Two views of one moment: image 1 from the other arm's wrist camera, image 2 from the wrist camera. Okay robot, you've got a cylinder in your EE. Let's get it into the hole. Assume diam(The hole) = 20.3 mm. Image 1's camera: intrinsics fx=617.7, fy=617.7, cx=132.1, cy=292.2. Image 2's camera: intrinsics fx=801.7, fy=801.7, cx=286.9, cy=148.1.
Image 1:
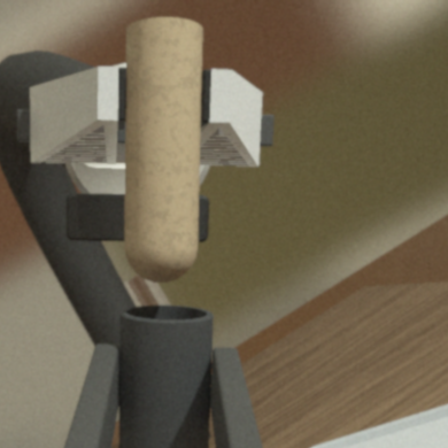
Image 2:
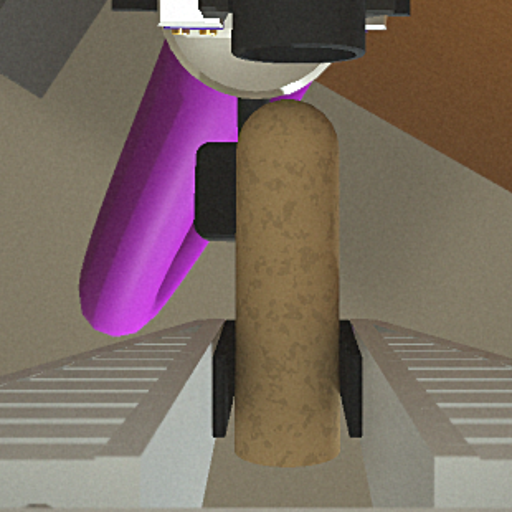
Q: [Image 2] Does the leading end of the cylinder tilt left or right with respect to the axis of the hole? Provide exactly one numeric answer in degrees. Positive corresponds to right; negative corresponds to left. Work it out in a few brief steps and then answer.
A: Leading end at [288, 100]
50 mm back along its center line: [287, 390]
If it were straight, that would be at [287, 387]
The difference has a component of 0.4 px left
At about 5.79 px/mm, that's 0.4 / 5.79 = 0.1 mm
Its back end leans asin(0.1 / 50) = 0° that way
So: 0
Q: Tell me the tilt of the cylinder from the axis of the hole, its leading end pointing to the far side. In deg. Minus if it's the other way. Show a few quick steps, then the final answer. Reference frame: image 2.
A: Leading end at [288, 100]
50 mm back along its center line: [287, 390]
If it were straight, that would be at [287, 387]
The difference has a component of 3.2 px to the near side
At about 1.59 px/mm, that's 3.2 / 1.59 = 2.0 mm
Its back end leans asin(2.0 / 50) = 2° that way, so its leading end points to the far side
So: 2
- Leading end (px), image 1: [160, 282]
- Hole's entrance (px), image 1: [166, 312]
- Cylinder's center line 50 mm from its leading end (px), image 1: [163, 73]
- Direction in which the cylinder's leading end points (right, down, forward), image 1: [-0.01, 0.99, 0.11]
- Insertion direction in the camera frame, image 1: [-0.01, 0.99, 0.14]
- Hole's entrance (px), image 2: [298, 55]
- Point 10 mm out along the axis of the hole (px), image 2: [298, 112]
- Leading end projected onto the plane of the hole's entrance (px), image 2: [288, 56]
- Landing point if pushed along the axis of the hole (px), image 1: [159, 313]
